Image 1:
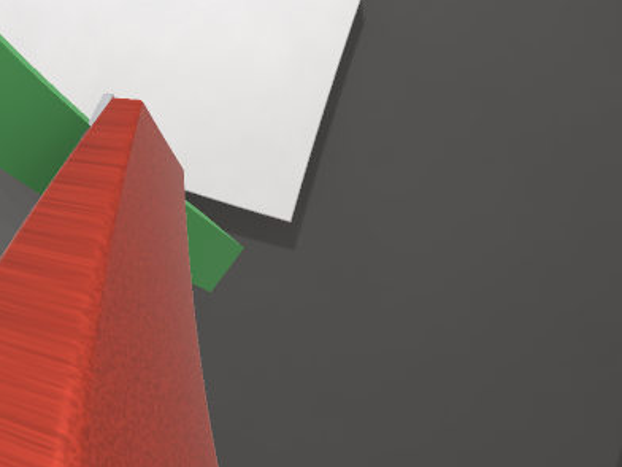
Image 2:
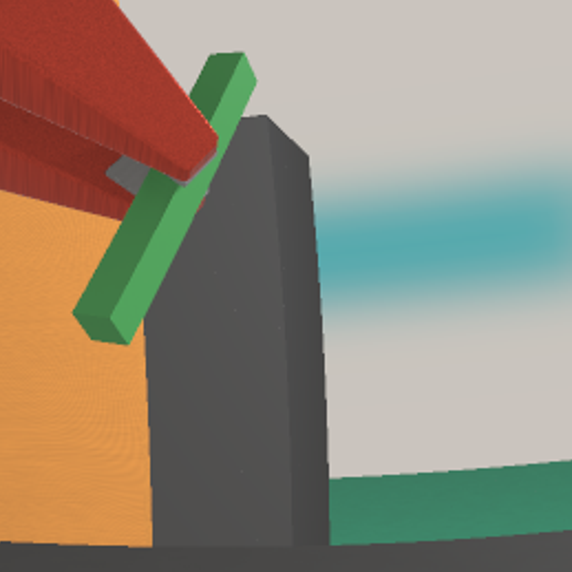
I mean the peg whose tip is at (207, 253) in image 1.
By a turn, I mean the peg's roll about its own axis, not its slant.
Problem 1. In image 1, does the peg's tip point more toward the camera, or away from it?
away

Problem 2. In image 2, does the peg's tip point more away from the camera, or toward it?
toward

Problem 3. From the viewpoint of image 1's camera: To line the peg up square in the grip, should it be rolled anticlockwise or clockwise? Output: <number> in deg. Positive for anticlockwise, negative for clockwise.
30

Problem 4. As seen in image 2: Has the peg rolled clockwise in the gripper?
no
